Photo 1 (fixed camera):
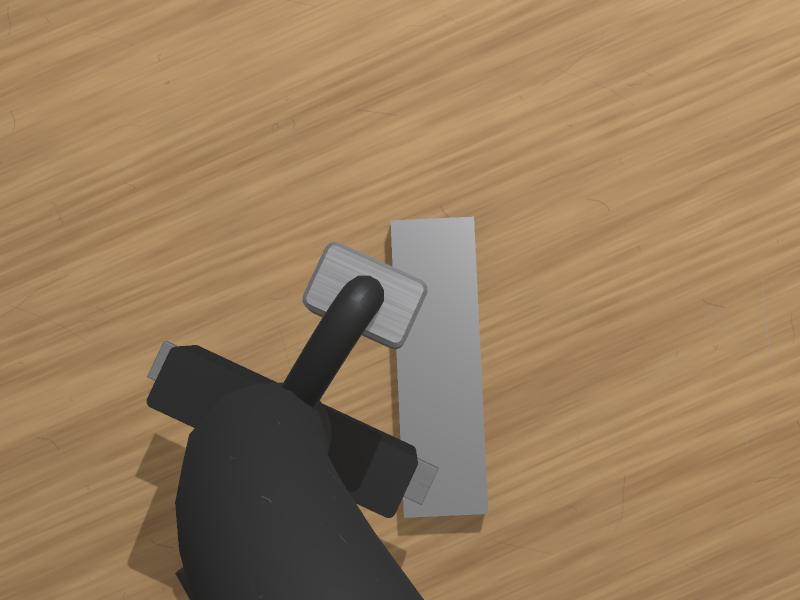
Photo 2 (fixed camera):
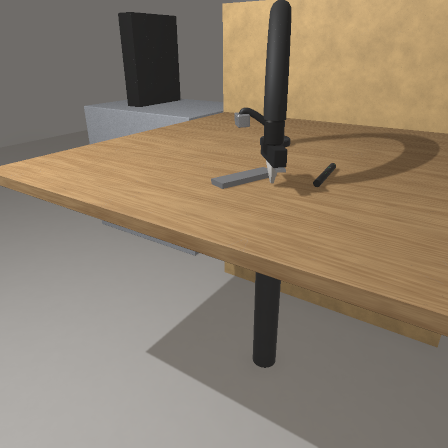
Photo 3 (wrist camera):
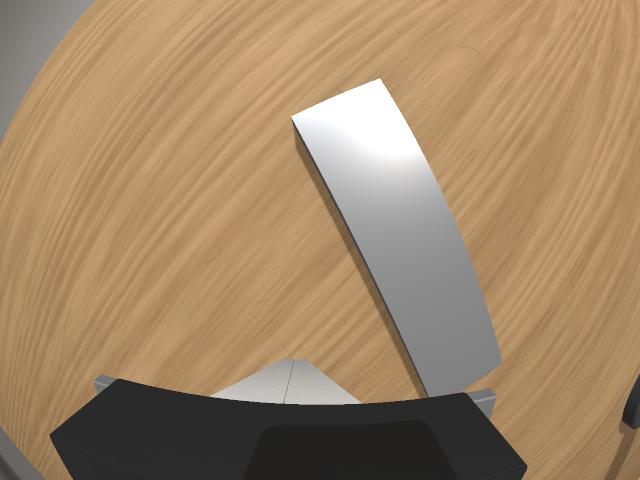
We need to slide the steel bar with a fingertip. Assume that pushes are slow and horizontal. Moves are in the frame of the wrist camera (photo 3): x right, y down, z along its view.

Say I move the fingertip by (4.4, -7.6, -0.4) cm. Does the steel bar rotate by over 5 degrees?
Yes.
